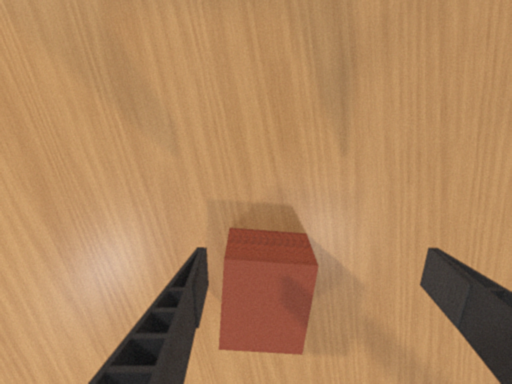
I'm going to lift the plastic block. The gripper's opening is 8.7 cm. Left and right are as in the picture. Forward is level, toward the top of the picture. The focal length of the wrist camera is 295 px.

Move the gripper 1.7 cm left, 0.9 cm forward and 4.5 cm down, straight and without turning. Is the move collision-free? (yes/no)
yes

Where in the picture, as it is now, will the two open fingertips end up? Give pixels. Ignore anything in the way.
[188, 203] and [350, 204]

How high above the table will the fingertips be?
2.4 cm
